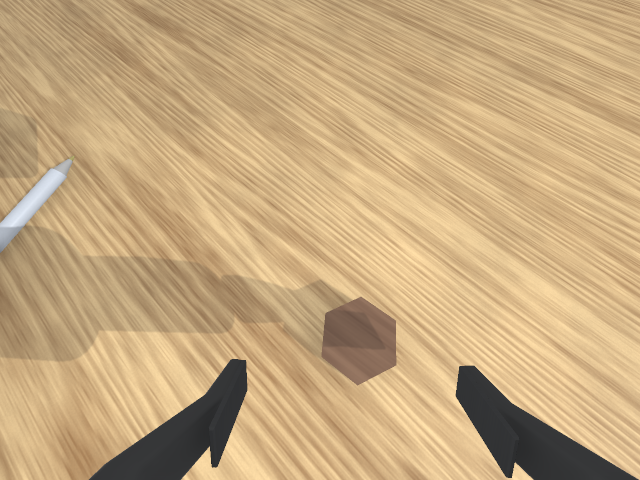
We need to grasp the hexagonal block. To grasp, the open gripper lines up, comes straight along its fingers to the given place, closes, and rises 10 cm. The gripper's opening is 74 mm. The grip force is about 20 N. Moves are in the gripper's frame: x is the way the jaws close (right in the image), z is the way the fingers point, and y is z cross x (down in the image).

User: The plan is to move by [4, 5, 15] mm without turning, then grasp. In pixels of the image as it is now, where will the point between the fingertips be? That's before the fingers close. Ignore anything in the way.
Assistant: [356, 362]

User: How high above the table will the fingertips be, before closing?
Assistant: 23 mm

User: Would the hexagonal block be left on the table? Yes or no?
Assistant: Yes

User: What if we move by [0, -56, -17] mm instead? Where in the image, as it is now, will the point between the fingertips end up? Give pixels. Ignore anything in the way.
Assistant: [365, 228]

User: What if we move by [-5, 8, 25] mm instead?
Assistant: [334, 354]

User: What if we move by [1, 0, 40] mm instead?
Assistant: [345, 322]

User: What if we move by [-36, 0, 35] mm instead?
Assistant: [270, 325]

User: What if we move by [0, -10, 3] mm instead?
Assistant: [351, 346]
